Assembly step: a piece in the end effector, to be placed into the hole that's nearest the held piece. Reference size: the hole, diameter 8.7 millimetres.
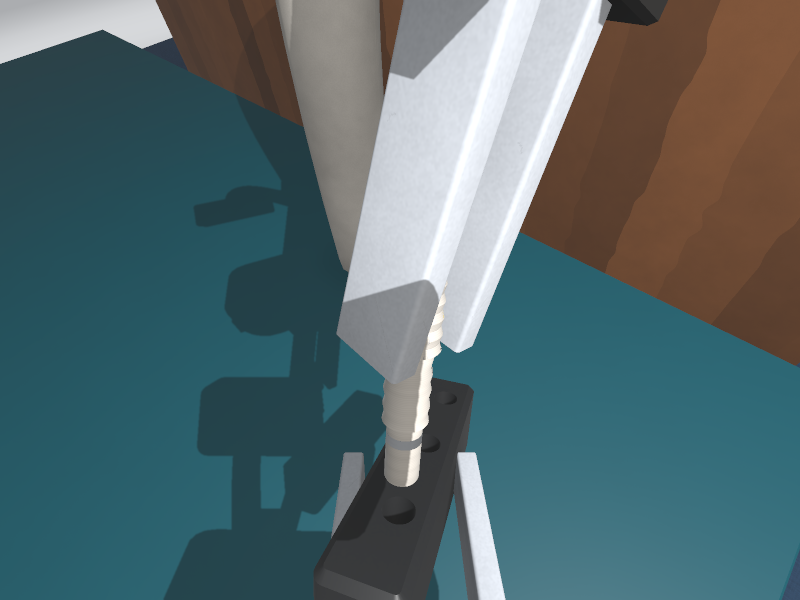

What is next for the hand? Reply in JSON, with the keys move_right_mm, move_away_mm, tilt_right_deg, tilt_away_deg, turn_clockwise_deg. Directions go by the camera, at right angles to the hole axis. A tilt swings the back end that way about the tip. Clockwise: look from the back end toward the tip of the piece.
{"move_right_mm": 0.0, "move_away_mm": 0.0, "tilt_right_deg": 0, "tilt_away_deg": 0, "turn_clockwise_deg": 0}
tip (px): (401, 474)
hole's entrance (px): (398, 510)
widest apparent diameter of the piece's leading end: 33 px
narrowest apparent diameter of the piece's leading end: 24 px
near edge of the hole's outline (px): (397, 524)
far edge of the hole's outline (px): (399, 496)
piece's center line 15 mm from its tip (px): (404, 422)
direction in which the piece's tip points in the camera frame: [-0.05, 0.94, 0.33]
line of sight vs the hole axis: 44°

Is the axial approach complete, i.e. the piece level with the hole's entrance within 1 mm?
no
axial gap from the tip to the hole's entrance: 11 mm
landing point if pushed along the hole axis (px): (398, 509)
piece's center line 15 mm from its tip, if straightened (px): (404, 422)
